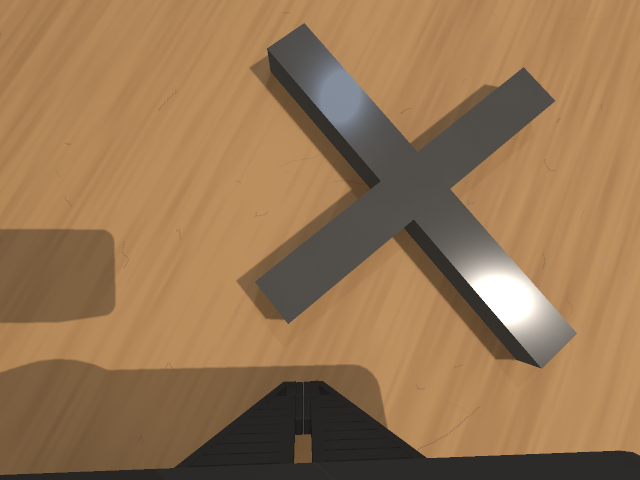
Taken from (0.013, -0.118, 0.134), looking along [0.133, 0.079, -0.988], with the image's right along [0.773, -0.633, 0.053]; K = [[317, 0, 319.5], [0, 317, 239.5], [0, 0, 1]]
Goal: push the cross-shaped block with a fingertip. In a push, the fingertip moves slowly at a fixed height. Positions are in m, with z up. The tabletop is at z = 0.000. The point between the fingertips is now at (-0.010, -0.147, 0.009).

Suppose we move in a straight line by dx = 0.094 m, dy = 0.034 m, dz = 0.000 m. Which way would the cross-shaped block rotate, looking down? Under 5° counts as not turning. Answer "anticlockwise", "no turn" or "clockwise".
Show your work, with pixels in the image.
The push goes from (303, 388) to (425, 170).
In the image, it goes mostly up.
The center of mass is at (409, 190).
The push's line passes through the center of mass.
Pushing up, through the center of mass, slides it with almost no turn.
Answer: no turn

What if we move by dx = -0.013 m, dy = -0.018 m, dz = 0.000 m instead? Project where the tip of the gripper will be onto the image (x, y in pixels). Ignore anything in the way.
(305, 454)

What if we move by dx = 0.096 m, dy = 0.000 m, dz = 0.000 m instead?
(484, 229)

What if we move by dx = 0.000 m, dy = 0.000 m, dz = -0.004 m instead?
(303, 385)
